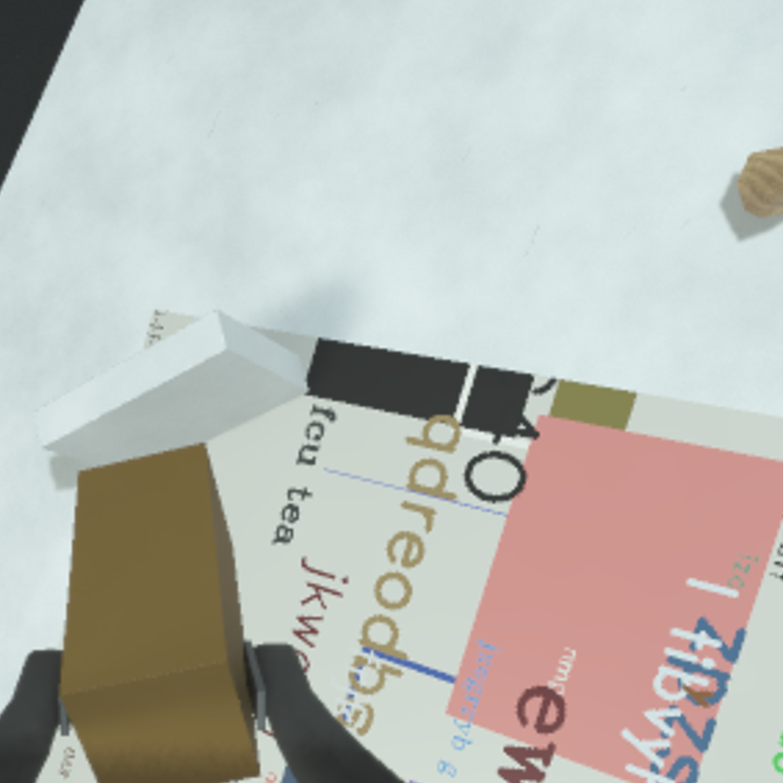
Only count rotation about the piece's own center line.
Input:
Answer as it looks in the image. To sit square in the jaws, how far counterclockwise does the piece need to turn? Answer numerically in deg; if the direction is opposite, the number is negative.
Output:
-13
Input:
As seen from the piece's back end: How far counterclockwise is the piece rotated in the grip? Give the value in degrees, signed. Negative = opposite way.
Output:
+13
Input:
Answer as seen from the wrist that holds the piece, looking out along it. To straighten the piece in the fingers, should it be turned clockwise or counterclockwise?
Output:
clockwise
